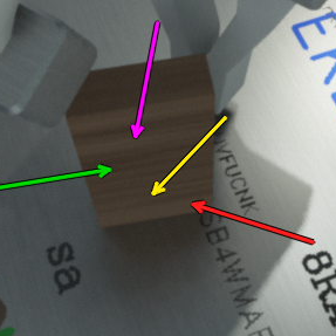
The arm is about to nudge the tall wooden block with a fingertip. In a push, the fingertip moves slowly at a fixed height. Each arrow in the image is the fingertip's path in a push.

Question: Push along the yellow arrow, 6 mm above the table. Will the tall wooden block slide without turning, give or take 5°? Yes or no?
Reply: No
